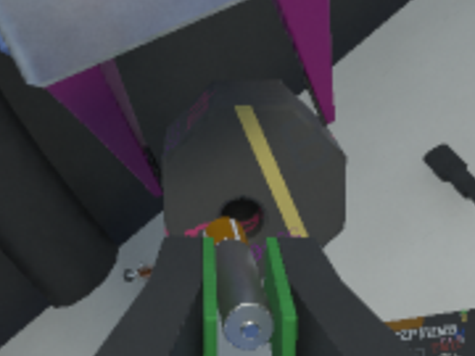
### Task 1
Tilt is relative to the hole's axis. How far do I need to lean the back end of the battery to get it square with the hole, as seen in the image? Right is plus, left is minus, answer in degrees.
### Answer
-5°
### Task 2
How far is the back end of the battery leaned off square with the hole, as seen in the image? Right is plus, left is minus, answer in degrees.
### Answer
5°
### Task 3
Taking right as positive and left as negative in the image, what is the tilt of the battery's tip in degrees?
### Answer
-5°
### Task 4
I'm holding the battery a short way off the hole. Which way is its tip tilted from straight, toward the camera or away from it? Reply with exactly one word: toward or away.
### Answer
toward
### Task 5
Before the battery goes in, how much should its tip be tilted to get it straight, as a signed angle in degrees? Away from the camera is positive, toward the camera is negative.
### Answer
+4°
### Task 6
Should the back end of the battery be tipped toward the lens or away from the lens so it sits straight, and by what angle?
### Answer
Toward the lens, 4°
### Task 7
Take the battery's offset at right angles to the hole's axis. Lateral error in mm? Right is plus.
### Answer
-5.1 mm
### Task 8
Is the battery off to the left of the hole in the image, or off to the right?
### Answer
It's off to the left.
